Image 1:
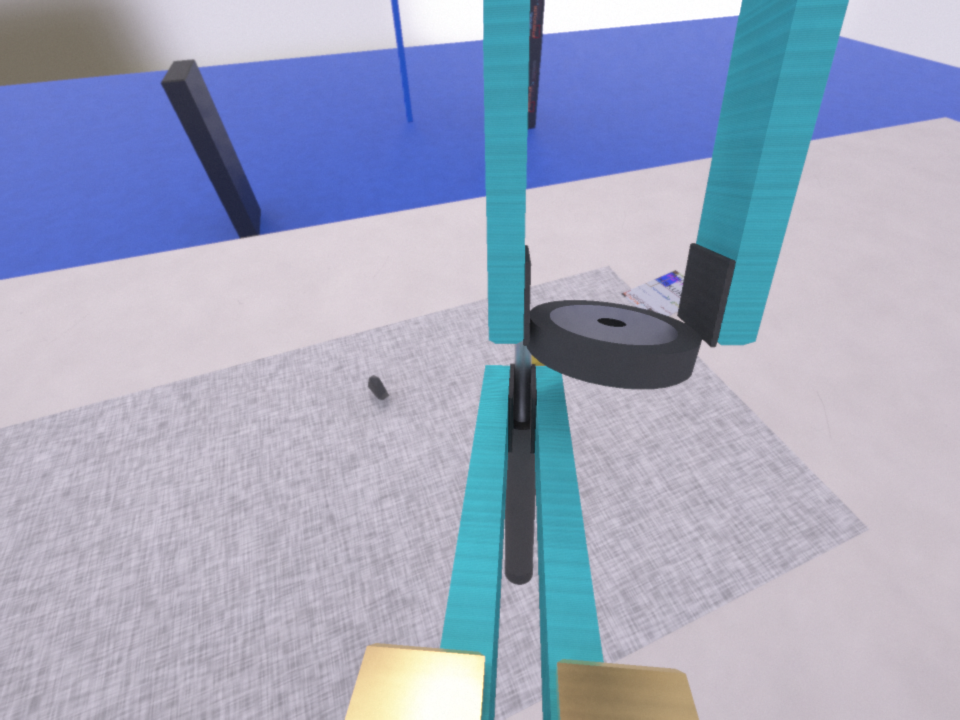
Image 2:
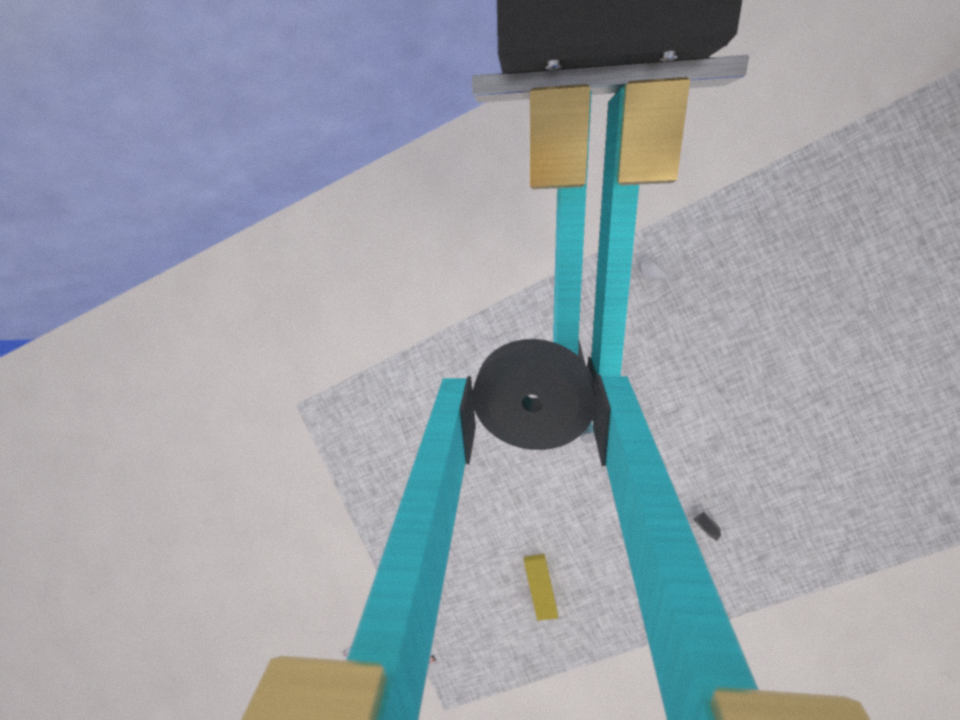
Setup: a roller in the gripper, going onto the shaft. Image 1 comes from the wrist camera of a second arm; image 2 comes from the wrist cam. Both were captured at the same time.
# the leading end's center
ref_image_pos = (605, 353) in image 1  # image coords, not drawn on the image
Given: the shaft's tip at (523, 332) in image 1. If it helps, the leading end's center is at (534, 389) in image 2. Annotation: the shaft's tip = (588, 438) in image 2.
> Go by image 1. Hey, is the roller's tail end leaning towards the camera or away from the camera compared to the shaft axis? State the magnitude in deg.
Away, 3°
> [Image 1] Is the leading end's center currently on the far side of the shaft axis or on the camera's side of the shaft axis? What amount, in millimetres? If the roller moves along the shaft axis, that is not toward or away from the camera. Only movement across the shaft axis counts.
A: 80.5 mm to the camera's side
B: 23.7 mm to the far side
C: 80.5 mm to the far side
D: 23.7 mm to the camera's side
D
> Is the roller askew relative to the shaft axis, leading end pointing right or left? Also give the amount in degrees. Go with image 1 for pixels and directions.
Left, 5°
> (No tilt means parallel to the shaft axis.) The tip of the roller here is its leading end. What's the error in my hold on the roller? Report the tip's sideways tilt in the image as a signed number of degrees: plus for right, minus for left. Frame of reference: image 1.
-5°
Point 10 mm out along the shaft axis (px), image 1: (524, 304)
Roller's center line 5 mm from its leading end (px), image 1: (608, 336)
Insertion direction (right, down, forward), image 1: [0.03, 0.91, 0.42]
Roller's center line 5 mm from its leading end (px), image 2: (533, 397)
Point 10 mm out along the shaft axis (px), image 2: (591, 454)
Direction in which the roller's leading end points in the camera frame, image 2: [0.19, -0.51, 0.84]
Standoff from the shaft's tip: 4.1 mm
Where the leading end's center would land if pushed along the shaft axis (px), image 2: (533, 383)
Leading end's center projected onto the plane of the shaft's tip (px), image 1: (603, 367)
